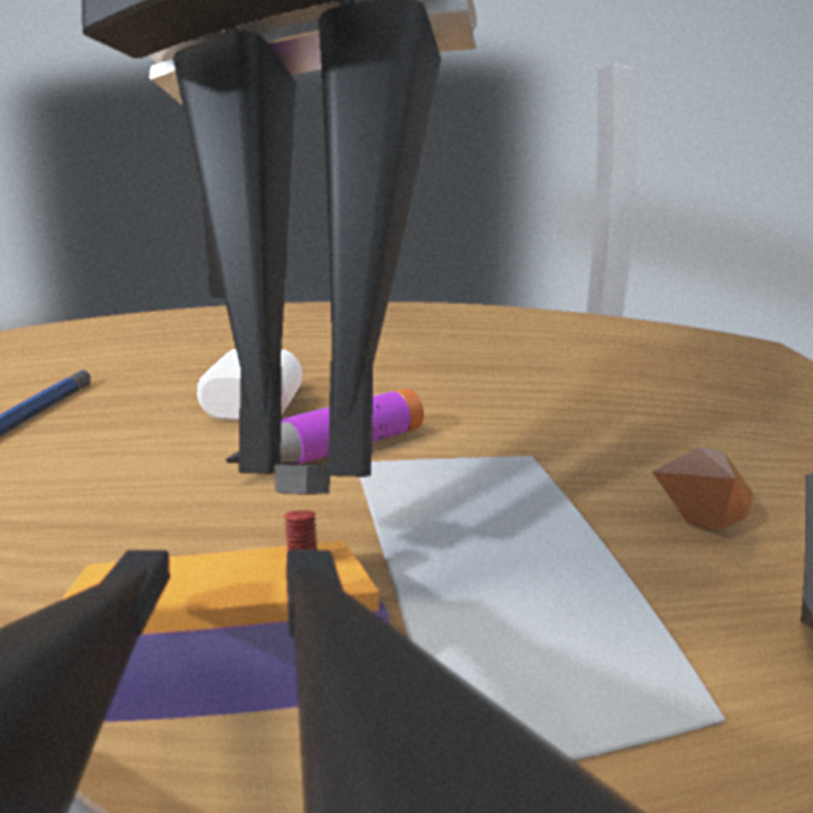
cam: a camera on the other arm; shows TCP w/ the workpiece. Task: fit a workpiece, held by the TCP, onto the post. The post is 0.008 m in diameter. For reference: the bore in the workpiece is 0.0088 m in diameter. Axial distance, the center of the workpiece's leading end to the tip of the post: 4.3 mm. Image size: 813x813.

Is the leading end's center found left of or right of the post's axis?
Right
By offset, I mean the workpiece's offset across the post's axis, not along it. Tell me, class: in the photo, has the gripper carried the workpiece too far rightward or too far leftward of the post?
It has carried it too far rightward.
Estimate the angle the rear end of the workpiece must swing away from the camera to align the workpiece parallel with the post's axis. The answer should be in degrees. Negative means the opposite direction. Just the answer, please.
-8
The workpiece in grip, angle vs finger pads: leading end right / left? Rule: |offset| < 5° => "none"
none
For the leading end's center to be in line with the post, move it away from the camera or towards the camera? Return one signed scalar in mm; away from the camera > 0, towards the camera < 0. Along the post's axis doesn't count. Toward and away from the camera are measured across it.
-3.8
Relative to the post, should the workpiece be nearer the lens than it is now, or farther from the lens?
Nearer
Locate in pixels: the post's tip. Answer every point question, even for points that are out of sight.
(299, 513)
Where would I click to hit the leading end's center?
(301, 493)
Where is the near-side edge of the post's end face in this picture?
(299, 517)
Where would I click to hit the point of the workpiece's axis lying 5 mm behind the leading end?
(301, 472)
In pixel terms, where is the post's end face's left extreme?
(283, 514)
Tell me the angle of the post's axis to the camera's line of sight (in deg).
77°
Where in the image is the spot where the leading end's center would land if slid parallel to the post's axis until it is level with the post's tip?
(302, 509)
